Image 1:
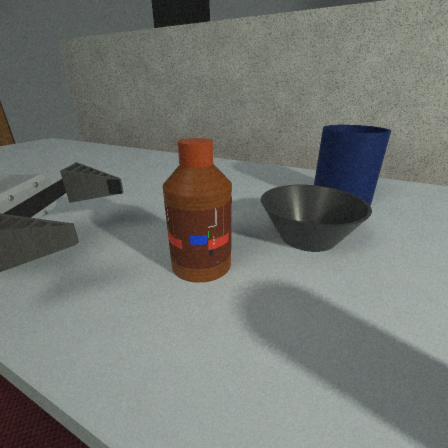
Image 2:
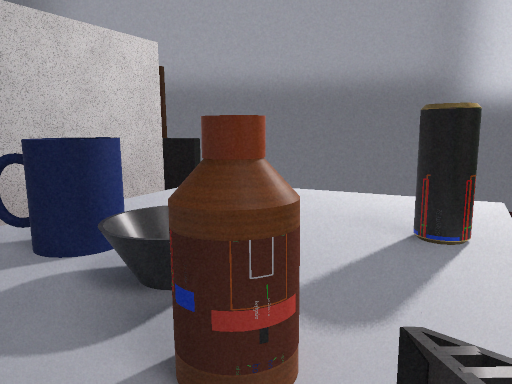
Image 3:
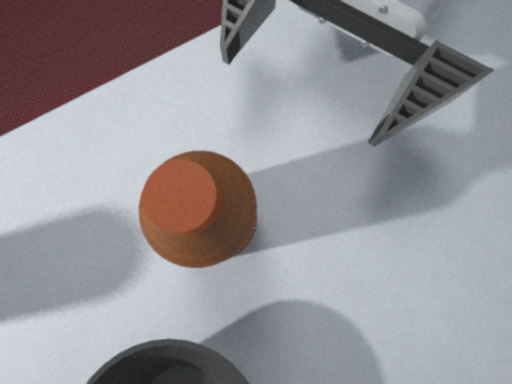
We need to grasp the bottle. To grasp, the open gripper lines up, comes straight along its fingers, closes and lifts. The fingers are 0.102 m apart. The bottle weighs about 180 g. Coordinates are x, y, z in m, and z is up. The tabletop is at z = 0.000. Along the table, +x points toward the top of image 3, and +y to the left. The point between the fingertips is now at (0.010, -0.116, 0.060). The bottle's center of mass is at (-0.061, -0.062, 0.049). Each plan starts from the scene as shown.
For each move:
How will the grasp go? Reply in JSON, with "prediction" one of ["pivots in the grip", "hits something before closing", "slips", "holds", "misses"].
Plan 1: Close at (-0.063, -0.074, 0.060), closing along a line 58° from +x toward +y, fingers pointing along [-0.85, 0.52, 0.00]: {"prediction": "holds"}
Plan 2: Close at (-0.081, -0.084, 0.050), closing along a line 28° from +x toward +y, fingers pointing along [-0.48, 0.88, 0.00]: {"prediction": "hits something before closing"}
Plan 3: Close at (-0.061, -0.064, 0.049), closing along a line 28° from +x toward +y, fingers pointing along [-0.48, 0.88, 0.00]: {"prediction": "holds"}
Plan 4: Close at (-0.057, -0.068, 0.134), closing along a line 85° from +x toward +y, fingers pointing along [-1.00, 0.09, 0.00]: {"prediction": "misses"}
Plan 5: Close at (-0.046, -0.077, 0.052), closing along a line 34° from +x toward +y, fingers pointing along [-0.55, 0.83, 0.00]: {"prediction": "slips"}
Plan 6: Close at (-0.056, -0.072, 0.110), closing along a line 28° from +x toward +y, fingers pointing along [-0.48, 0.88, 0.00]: {"prediction": "slips"}
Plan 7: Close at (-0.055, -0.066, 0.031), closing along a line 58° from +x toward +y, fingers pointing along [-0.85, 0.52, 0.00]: {"prediction": "holds"}
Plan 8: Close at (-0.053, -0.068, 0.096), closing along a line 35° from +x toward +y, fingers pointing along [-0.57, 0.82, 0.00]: {"prediction": "slips"}
